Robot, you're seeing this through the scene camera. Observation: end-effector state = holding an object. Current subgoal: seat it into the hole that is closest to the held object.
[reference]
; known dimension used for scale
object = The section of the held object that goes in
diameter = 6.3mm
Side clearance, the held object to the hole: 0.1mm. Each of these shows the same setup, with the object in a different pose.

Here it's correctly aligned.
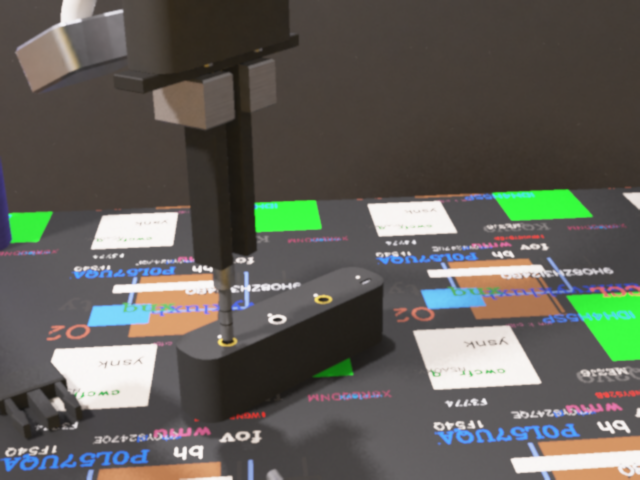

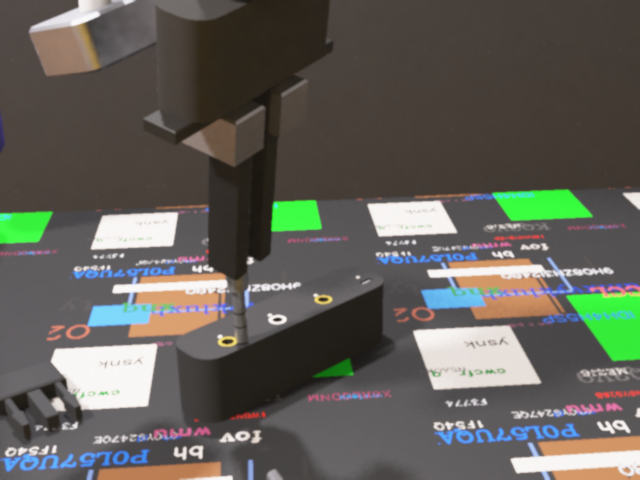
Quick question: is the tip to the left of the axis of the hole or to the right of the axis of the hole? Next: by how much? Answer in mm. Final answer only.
7.0 mm right

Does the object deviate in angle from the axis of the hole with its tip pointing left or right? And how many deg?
1° right

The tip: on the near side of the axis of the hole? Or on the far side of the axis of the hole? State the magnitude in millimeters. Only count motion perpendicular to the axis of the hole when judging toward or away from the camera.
2.0 mm to the near side

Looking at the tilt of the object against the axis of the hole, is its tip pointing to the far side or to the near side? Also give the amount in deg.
1° to the far side

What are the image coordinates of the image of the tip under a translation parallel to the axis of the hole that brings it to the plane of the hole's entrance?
(241, 342)

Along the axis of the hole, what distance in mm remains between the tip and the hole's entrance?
0.7 mm

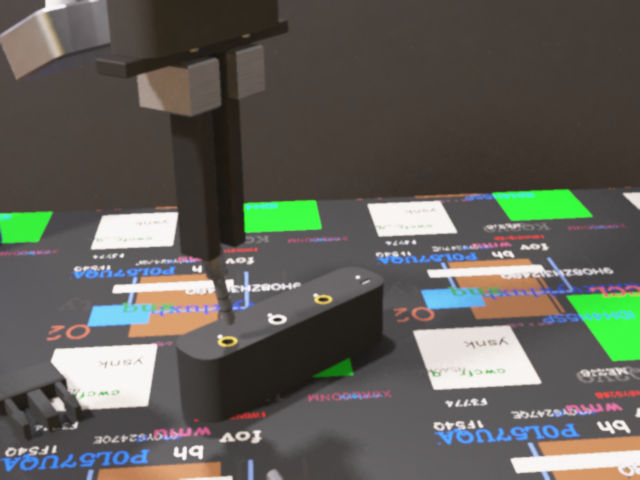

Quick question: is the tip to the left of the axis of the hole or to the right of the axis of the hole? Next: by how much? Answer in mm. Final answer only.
1.7 mm right

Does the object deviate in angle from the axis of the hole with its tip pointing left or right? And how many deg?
9° right

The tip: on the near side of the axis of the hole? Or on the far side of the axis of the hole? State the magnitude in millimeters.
0.8 mm to the far side

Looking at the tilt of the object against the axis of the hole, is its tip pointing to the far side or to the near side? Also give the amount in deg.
9° to the far side

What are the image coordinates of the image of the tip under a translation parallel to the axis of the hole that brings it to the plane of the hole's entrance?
(231, 340)

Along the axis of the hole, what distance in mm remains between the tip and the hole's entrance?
10.1 mm

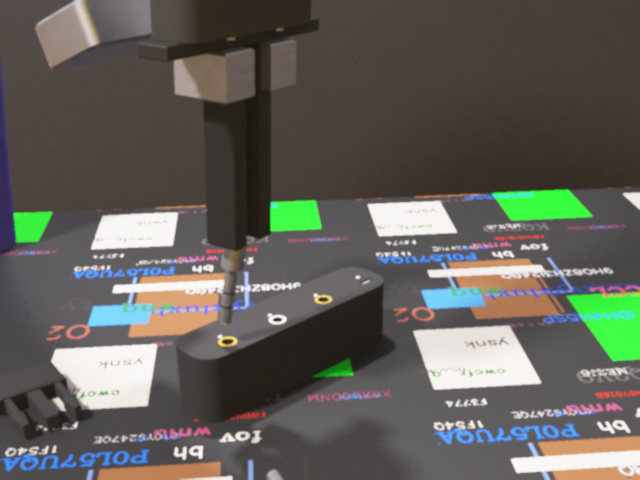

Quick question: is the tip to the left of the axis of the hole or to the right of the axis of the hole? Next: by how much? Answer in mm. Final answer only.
0.8 mm left

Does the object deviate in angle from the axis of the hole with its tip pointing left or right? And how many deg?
10° left

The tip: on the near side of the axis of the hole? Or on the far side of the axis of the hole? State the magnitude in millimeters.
1.2 mm to the near side

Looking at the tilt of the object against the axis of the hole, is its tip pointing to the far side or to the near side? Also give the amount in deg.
1° to the near side

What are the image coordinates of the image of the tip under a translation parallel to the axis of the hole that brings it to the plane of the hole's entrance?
(226, 342)

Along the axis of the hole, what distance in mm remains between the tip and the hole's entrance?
11.5 mm

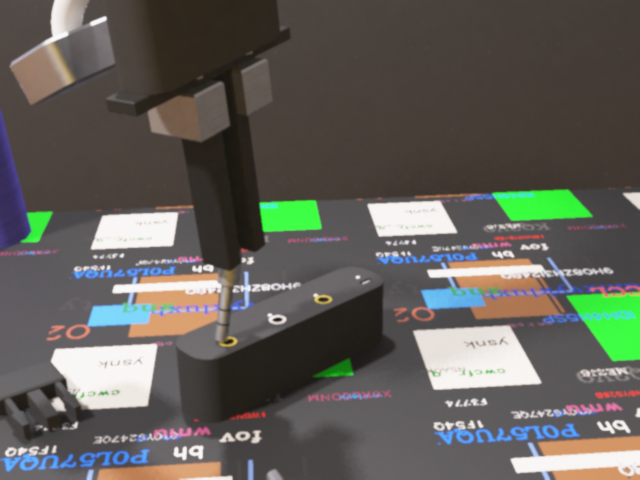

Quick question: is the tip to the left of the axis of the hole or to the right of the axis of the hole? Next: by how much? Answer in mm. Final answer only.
3.2 mm left

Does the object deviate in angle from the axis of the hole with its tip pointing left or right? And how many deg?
10° left

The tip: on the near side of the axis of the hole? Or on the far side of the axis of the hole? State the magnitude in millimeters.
0.2 mm to the near side

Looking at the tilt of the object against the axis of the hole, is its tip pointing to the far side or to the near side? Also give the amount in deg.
10° to the near side

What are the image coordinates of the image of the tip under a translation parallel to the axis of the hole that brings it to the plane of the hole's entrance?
(221, 342)

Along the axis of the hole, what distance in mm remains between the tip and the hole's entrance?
0.7 mm

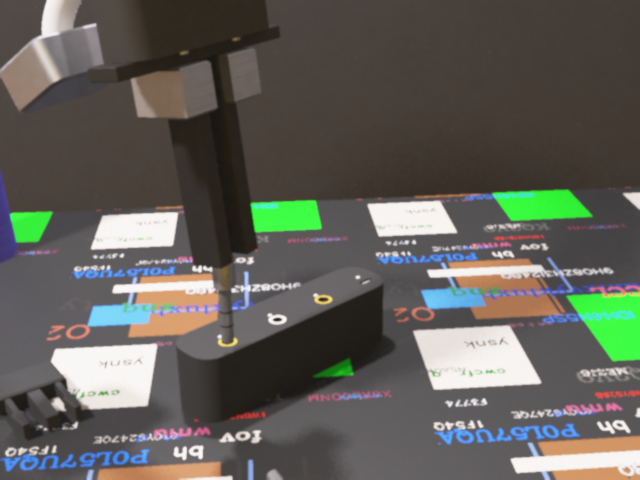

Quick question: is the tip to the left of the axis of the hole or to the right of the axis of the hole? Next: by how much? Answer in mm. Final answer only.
0.1 mm right

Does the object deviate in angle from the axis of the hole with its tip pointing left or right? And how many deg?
0°

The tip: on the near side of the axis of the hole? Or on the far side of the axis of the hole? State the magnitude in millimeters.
11.2 mm to the near side

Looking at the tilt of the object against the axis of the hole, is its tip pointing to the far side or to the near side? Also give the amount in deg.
0°

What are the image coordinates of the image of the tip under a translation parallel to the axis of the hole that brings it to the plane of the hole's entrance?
(228, 352)

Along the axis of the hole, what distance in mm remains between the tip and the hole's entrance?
6.3 mm

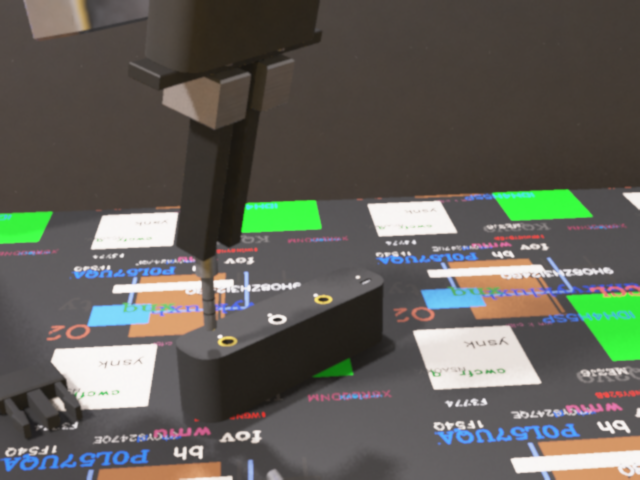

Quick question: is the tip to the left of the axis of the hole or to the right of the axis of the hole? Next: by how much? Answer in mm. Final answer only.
7.9 mm left

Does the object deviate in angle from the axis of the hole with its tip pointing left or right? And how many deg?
0°

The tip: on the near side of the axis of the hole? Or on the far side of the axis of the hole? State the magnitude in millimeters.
5.4 mm to the near side

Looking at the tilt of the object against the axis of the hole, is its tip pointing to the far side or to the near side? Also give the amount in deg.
0°

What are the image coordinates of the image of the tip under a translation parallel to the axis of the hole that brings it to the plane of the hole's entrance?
(212, 348)

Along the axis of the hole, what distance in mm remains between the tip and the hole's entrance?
10.7 mm

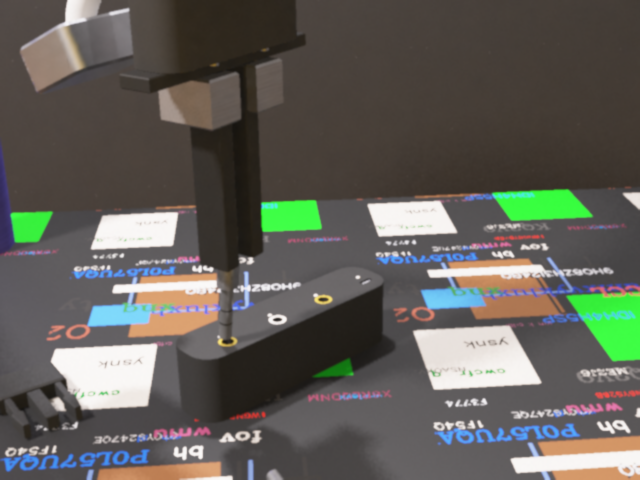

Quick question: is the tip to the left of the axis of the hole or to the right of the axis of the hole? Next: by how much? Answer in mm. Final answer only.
1.0 mm left

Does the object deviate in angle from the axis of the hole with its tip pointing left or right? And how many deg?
5° left

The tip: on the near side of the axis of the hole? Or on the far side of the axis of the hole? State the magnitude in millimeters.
1.3 mm to the near side

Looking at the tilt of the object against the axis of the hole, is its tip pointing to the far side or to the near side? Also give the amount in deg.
4° to the far side

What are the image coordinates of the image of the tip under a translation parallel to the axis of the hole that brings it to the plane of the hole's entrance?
(225, 343)

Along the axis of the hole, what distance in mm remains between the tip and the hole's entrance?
3.0 mm
